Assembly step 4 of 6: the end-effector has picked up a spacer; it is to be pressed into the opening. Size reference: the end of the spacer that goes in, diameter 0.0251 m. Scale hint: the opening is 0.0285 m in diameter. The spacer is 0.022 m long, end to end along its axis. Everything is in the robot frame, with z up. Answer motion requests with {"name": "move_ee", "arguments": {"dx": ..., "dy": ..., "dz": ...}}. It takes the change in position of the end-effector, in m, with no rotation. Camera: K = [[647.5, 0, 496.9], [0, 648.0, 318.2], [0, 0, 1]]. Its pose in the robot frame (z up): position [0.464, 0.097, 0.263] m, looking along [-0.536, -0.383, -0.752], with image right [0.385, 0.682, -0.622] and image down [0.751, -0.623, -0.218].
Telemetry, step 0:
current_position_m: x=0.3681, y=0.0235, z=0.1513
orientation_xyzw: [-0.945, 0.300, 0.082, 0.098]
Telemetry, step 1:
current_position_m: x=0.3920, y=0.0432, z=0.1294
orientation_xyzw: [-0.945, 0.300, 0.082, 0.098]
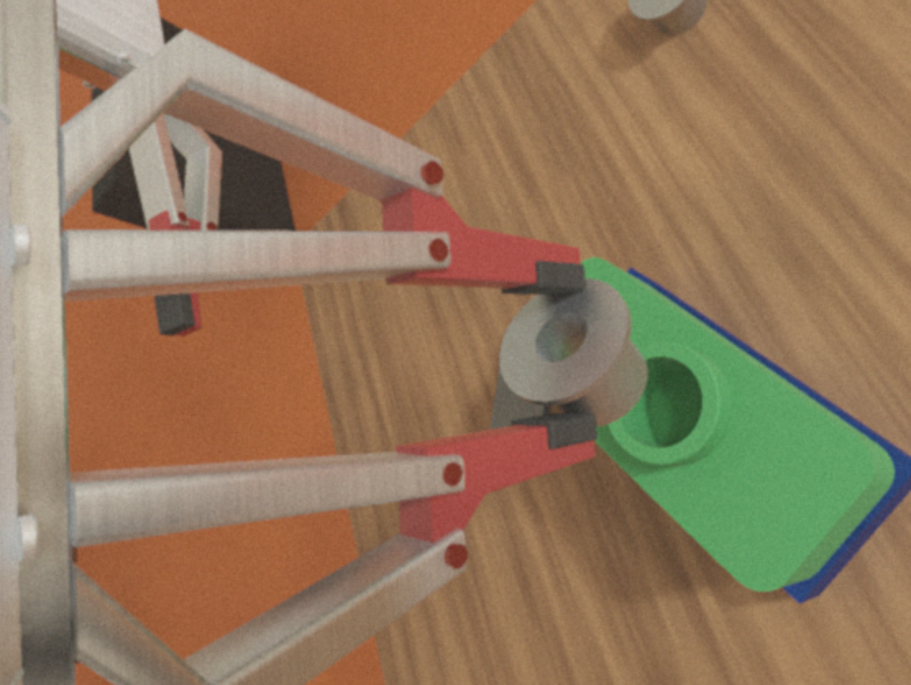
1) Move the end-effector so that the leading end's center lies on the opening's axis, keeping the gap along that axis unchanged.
{"name": "move_ee", "arguments": {"dx": -0.0025, "dy": -0.0032, "dz": 0.0000}}
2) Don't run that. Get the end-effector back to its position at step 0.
{"name": "move_ee", "arguments": {"dx": -0.0239, "dy": -0.0197, "dz": 0.0219}}
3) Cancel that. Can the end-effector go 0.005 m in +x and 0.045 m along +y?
{"name": "move_ee", "arguments": {"dx": 0.0050, "dy": 0.0450, "dz": 0.0000}}
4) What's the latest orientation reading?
[-0.945, 0.300, 0.082, 0.098]
